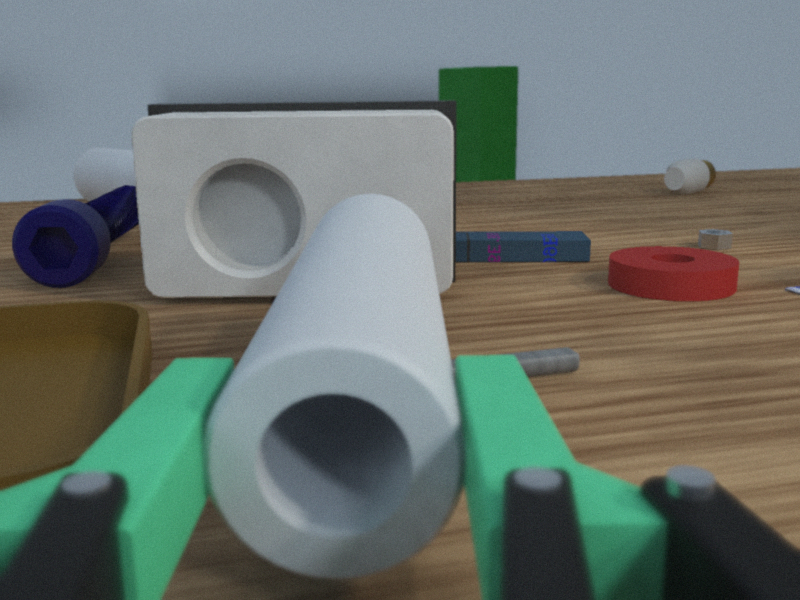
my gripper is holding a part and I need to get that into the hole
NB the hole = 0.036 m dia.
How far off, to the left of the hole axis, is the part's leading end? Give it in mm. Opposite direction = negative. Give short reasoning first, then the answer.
Tip at (370, 253), hole at (245, 219)
Gap along the axis ≈ 37.4 mm
Pushed straight in, it lands at (374, 230)
Its miss has a component of 128.8 px right
Scale that way ≈ 3.03 px/mm
Offset = 128.8 / 3.03 = 42.5 mm
Final answer: -42.5

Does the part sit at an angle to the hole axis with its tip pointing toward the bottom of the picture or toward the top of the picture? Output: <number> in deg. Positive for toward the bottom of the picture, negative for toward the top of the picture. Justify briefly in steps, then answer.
Tip at (370, 253)
50 mm back along its center line: (363, 297)
If it were straight, that would be at (363, 297)
The difference has a component of 0.0 px toward the top of the picture
At about 4.2 px/mm, that's 0.0 / 4.2 = 0.0 mm
Its rear end leans asin(0.0 / 50) = 0° that way
Final answer: 0

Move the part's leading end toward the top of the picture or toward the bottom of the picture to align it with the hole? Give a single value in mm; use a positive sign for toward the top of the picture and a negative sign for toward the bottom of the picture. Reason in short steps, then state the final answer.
Tip at (370, 253), hole at (245, 219)
Gap along the axis ≈ 37.4 mm
Pushed straight in, it lands at (374, 230)
Its miss has a component of 11.7 px toward the bottom of the picture
Scale that way ≈ 3.0 px/mm
Offset = 11.7 / 3.0 = 3.9 mm
Final answer: 3.9

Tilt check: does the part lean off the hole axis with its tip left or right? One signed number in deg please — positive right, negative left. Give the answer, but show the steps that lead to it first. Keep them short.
Tip at (370, 253)
50 mm back along its center line: (363, 297)
If it were straight, that would be at (363, 297)
The difference has a component of 0.0 px left
At about 4.34 px/mm, that's 0.0 / 4.34 = 0.0 mm
Its rear end leans asin(0.0 / 50) = 0° that way
Final answer: 0
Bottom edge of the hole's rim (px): (248, 272)
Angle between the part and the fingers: 0°
